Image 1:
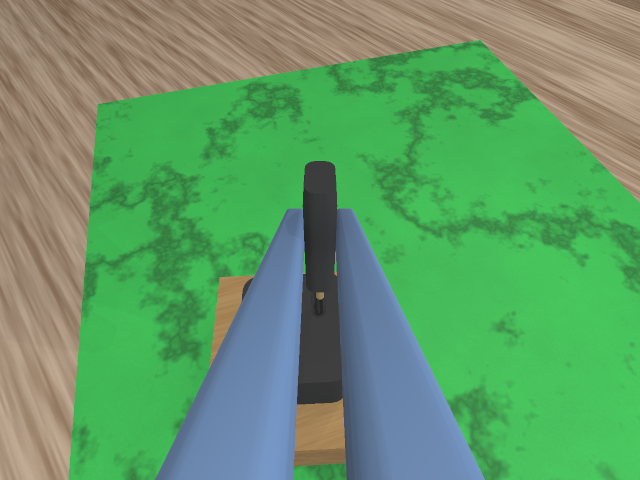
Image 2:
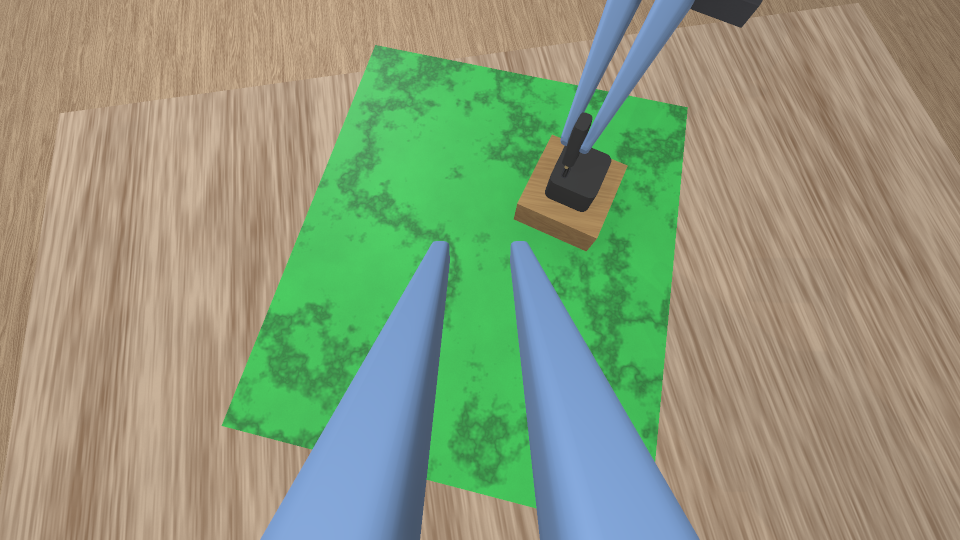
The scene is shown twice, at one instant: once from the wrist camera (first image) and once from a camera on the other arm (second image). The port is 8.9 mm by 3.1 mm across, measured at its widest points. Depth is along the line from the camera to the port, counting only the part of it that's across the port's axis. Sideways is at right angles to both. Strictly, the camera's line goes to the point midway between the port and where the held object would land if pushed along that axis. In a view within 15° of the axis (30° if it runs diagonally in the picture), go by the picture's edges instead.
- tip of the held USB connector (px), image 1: (320, 288)
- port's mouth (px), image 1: (318, 303)
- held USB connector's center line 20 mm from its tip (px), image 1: (320, 248)
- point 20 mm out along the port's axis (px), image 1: (317, 271)
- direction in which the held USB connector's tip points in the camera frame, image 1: [0.00, 0.65, 0.76]
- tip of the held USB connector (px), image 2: (568, 164)
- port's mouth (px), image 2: (565, 171)
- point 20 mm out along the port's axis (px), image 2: (572, 155)
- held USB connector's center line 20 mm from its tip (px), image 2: (574, 147)
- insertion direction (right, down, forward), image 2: [-0.01, 0.29, 0.96]
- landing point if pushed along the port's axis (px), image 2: (565, 171)
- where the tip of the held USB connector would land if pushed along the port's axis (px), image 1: (320, 303)
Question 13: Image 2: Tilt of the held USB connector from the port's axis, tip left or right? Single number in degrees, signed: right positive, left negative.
+1
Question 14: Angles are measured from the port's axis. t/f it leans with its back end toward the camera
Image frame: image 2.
true
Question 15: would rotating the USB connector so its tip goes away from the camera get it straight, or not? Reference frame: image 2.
no
